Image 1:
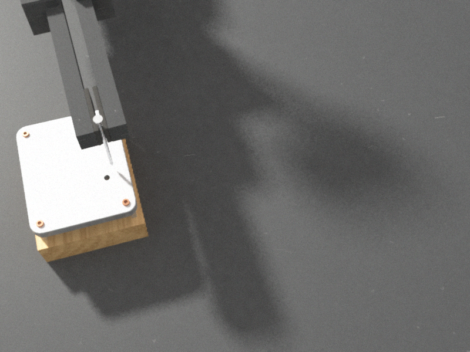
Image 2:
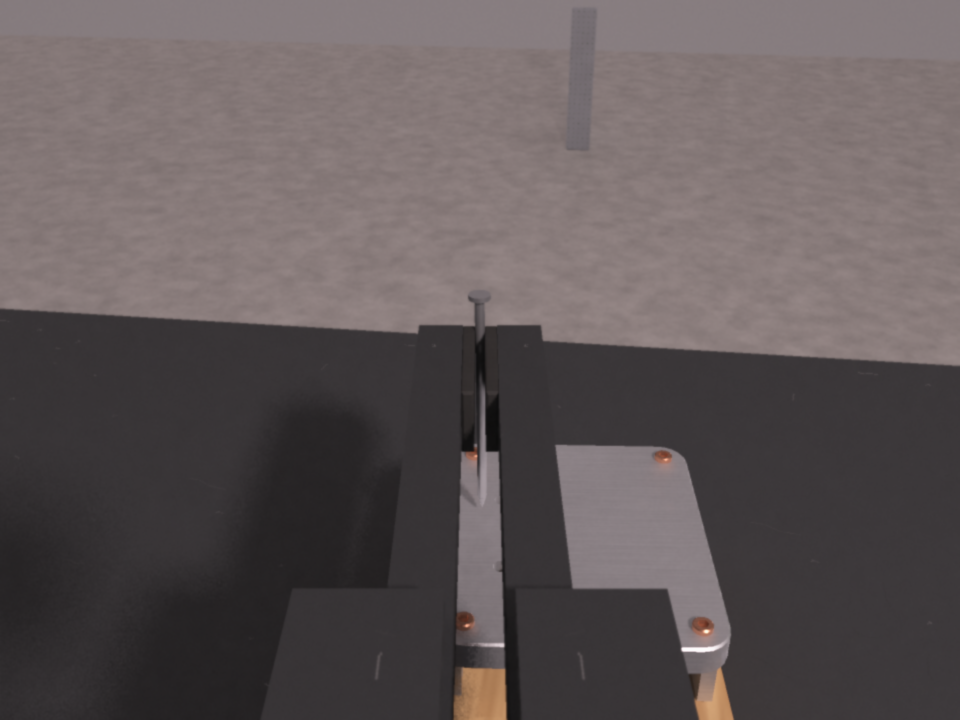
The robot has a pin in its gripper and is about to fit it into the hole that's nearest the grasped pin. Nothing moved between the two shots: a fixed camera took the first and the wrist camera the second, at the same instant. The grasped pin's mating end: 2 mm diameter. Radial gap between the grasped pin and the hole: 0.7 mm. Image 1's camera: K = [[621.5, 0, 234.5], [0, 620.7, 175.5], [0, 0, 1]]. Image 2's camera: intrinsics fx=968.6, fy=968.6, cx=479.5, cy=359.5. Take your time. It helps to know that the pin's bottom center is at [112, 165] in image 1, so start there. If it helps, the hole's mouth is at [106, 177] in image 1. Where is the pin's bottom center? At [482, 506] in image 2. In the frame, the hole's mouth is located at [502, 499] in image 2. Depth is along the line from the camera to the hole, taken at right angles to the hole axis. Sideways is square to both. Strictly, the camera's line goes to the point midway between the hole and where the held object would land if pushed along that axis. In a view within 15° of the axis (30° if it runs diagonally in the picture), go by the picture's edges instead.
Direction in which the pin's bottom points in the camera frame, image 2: [0.01, 0.89, 0.46]
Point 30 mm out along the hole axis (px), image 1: [97, 151]

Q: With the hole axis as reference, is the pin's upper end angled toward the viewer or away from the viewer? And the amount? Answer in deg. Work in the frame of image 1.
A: 2° toward

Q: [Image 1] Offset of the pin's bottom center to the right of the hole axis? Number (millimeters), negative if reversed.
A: 5
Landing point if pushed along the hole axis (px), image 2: [482, 513]
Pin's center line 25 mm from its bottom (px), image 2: [480, 408]

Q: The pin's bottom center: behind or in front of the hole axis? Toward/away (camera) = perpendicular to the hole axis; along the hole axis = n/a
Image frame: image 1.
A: Behind

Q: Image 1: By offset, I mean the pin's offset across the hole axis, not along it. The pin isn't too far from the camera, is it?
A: Yes, it is.

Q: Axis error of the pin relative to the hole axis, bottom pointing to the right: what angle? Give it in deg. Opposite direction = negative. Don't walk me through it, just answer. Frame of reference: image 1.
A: -1
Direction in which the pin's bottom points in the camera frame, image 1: [-0.04, 0.42, 0.91]
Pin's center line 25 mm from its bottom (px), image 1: [105, 144]
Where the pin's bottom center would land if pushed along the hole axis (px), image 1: [113, 167]
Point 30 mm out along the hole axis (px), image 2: [503, 386]

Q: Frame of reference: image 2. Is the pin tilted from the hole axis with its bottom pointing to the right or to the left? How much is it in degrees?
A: 1° right
